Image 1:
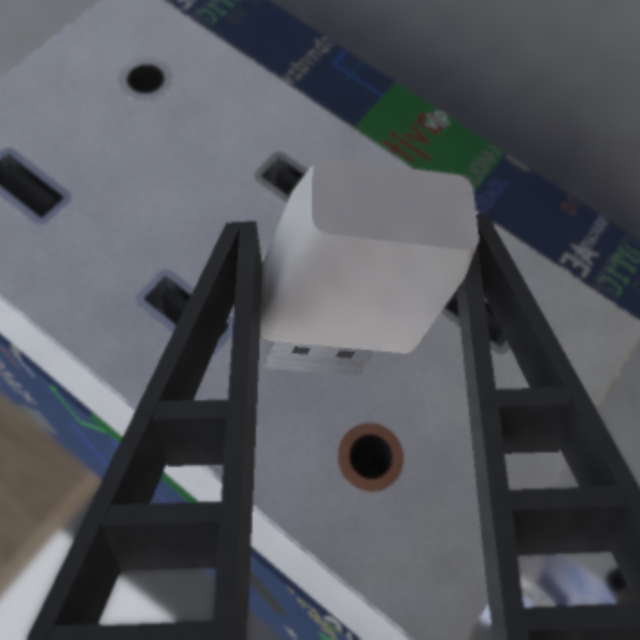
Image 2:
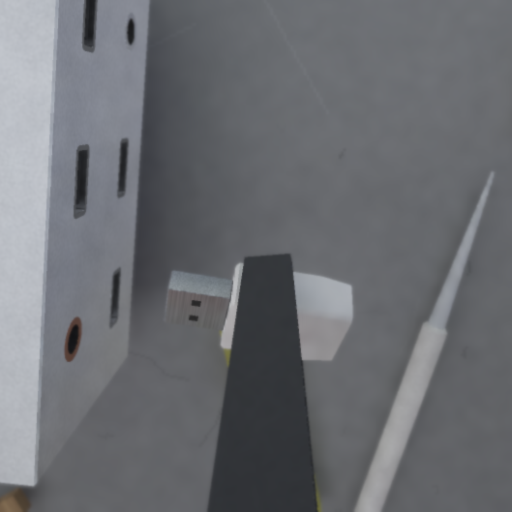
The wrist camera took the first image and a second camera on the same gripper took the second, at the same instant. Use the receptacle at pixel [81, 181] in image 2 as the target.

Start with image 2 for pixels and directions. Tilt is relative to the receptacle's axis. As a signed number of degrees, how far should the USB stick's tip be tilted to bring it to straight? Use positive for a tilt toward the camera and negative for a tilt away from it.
-8°

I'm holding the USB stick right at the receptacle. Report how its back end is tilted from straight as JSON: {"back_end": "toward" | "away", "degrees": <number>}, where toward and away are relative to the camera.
{"back_end": "away", "degrees": 8}

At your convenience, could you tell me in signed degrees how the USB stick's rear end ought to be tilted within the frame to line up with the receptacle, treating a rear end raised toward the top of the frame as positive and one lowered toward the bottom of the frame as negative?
+4°

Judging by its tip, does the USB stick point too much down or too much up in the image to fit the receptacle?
up

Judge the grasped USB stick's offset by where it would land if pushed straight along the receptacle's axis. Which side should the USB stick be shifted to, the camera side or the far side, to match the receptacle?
The camera side, 4.3 mm.

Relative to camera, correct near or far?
Near

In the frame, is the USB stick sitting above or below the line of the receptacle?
Below

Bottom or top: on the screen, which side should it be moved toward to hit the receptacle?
top
